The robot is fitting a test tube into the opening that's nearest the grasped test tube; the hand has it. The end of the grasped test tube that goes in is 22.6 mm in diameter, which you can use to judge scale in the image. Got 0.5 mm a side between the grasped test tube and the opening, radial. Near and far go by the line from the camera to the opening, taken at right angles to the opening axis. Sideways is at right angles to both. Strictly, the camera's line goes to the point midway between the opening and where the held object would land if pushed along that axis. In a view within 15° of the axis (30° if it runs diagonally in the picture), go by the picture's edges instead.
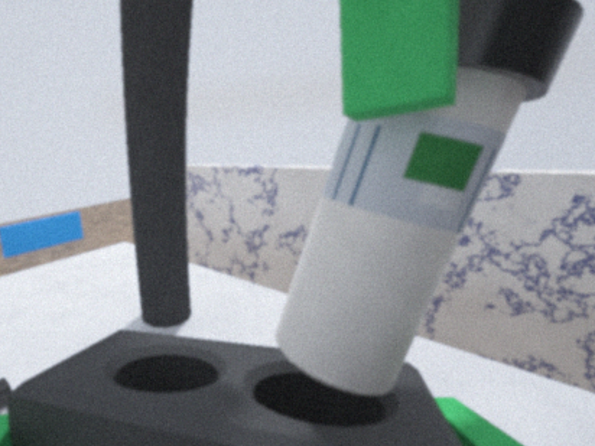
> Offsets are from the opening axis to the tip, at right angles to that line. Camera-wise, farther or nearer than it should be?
Farther

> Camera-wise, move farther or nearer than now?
Nearer

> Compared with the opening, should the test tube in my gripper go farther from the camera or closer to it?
It should go closer to the camera.

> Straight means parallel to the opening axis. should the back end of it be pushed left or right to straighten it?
left

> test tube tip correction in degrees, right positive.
18

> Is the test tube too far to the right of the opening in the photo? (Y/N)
Y

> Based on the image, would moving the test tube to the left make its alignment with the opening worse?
No

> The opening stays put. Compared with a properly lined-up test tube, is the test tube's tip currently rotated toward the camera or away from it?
The tip is rotated 7° away from the camera.

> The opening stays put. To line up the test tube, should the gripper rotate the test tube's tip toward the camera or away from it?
Rotate the tip 7° toward the camera.

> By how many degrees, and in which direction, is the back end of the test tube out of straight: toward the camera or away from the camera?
7°, toward the camera
